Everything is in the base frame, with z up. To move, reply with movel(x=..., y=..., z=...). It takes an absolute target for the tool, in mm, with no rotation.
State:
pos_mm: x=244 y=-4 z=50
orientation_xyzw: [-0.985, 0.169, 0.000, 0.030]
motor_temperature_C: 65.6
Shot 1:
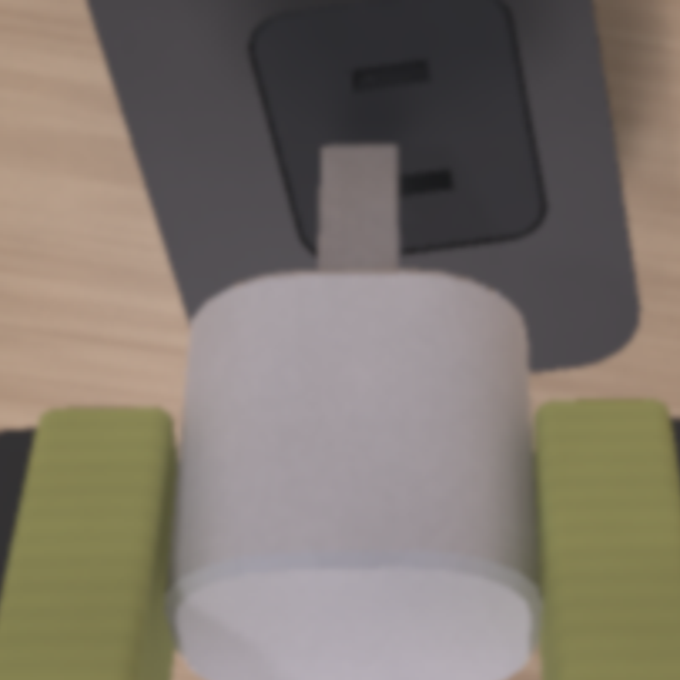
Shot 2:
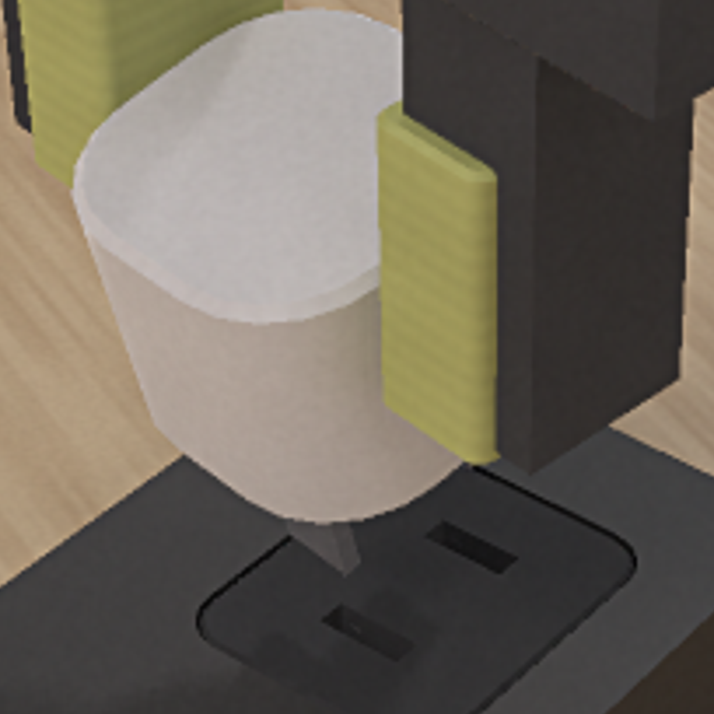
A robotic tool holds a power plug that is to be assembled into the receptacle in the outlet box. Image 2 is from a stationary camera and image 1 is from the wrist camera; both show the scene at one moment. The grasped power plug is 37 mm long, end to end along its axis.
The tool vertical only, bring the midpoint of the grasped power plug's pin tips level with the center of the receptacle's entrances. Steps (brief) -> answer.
Now at x=244 y=-4 z=50
Move by x=0 y=0 z=-7
x: 244 + 0 = 244
y: -4 + 0 = -4
z: 50 - 7 = 43
Answer: movel(x=244, y=-4, z=43)
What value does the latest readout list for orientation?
[-0.985, 0.169, 0.000, 0.030]
